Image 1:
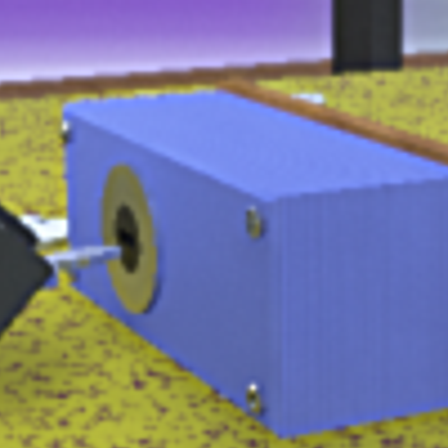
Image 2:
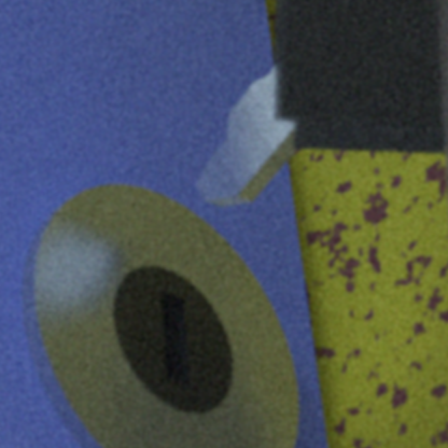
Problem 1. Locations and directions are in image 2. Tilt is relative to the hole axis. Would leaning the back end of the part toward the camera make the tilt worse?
No

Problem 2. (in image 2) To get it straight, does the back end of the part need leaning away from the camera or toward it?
Toward the camera

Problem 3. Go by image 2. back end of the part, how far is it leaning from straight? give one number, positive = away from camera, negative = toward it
+12°

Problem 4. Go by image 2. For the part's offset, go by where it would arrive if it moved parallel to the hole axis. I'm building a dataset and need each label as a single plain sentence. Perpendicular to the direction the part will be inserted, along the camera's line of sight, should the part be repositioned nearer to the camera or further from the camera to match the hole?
It should be repositioned nearer to the camera.

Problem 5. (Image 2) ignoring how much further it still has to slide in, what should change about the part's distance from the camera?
make it closer

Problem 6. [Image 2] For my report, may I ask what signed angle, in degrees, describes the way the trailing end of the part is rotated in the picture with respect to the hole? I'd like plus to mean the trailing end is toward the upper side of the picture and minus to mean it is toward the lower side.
+15°

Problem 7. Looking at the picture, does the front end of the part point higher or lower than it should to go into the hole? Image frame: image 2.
lower

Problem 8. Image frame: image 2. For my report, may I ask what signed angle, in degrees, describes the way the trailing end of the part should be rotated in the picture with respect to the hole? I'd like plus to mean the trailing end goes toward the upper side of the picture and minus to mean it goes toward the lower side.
-15°

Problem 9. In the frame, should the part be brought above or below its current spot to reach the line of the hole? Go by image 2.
Below

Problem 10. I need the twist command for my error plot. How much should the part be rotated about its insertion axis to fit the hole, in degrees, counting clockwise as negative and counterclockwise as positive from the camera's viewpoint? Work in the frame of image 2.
-3°

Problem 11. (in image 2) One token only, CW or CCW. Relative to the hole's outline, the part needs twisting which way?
CW
